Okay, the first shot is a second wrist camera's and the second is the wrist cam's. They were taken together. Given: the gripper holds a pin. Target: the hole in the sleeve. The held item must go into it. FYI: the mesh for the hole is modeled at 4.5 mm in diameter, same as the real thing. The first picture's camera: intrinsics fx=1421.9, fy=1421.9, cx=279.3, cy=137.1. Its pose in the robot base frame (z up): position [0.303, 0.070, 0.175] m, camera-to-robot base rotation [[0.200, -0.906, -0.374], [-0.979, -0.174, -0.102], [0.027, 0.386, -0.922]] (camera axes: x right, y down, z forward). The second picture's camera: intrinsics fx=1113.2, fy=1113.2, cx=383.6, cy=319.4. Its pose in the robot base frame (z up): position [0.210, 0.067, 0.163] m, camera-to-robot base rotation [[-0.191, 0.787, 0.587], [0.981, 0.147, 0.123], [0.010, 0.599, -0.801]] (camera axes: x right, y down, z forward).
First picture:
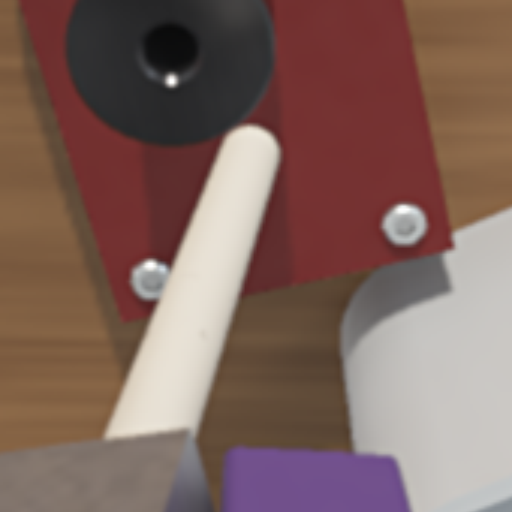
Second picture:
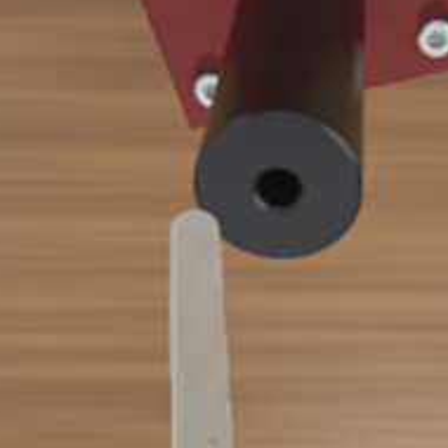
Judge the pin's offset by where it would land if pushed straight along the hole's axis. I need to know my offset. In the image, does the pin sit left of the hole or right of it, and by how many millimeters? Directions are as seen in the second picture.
Left of it, 6.8 mm

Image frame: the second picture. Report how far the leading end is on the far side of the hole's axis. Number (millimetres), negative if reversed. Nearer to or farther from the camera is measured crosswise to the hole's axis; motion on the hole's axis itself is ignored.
-1.9

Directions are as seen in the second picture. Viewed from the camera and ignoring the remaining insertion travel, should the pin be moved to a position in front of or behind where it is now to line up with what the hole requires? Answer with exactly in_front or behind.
behind

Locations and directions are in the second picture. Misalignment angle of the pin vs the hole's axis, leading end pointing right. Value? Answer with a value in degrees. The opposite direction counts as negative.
-8
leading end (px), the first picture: [250, 153]
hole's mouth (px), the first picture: [170, 52]
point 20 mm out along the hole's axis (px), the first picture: [157, 152]
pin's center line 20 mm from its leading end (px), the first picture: [204, 282]
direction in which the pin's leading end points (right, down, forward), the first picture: [0.11, -0.37, 0.92]
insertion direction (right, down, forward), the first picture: [-0.03, -0.39, 0.92]
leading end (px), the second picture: [194, 230]
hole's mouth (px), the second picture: [278, 190]
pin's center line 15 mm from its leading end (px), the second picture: [198, 336]
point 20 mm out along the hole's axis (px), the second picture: [262, 312]
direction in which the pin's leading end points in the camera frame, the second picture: [-0.15, -0.60, 0.78]
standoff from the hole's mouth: 12.5 mm
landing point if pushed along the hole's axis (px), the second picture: [211, 160]
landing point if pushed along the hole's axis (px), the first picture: [249, 91]

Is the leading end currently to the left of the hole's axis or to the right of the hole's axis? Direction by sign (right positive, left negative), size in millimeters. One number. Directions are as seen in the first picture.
+6.4
